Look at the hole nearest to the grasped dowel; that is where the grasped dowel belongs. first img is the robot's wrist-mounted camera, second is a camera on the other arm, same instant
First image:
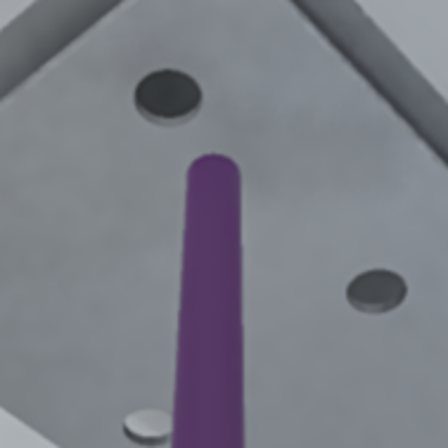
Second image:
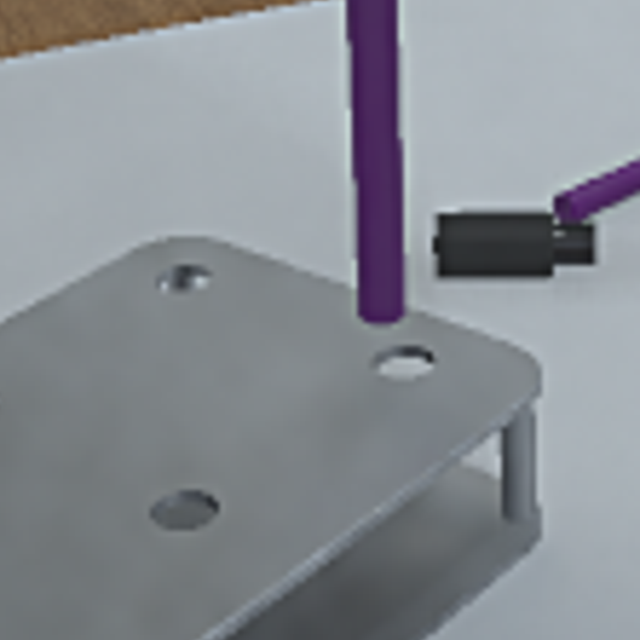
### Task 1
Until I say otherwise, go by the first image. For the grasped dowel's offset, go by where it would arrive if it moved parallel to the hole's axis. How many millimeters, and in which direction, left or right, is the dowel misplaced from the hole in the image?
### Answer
5.7 mm, right
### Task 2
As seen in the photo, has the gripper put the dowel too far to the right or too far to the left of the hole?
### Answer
It has put it too far to the right.
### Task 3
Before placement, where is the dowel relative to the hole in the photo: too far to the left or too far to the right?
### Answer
It's too far to the right.
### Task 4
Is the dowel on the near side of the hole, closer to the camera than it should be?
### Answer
No
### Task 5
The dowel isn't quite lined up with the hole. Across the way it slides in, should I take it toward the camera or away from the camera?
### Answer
toward
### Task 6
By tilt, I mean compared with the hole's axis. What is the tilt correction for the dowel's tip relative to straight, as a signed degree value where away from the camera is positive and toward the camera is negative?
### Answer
-2°
